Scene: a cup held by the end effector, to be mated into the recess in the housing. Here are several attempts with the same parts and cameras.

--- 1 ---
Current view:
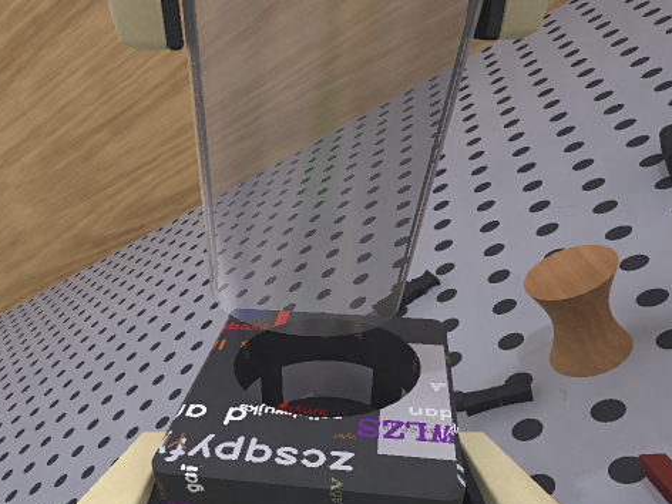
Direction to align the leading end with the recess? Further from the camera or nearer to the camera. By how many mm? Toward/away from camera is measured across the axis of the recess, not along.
0.7 mm nearer
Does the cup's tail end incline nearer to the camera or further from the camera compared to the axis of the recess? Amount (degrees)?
1° further

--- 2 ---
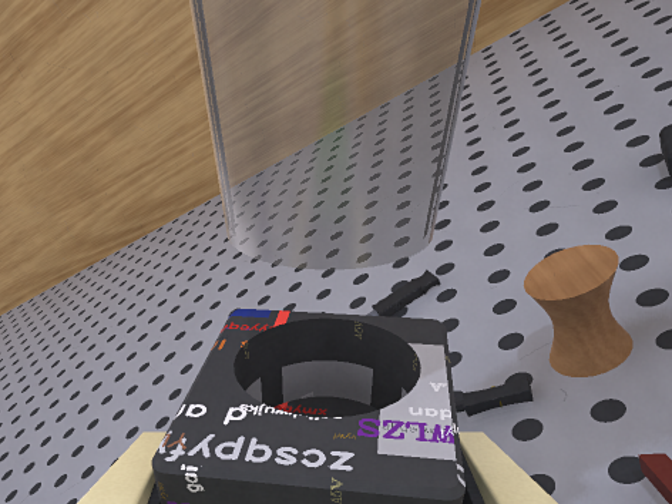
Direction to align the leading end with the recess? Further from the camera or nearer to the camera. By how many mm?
0.0 mm
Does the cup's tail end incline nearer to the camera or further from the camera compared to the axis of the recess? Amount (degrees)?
0°

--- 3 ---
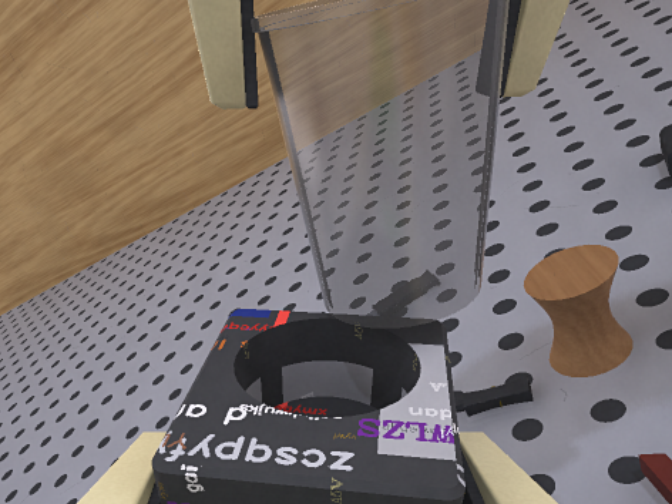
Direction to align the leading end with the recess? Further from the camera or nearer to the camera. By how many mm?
27.1 mm nearer
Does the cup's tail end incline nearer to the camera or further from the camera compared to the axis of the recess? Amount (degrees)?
1° nearer

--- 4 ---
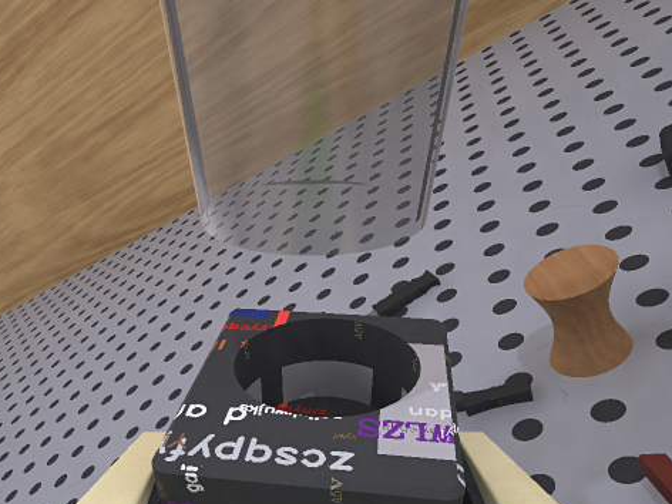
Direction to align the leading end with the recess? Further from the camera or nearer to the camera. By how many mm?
7.7 mm further
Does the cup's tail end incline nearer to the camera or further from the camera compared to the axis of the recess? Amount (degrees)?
0°

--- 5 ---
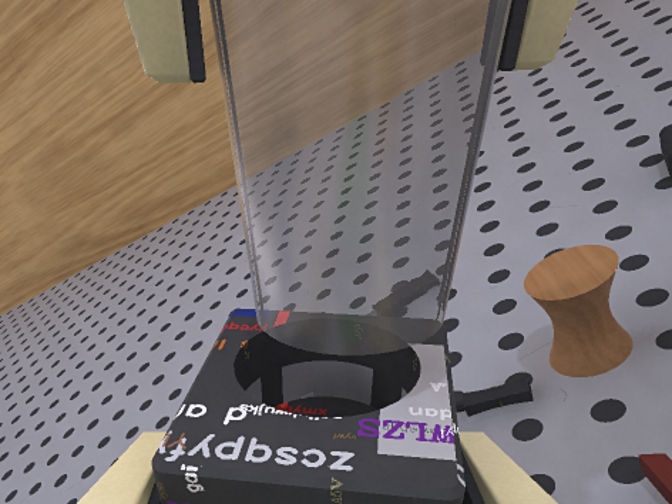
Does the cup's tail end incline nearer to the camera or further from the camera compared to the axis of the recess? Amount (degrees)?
3° further
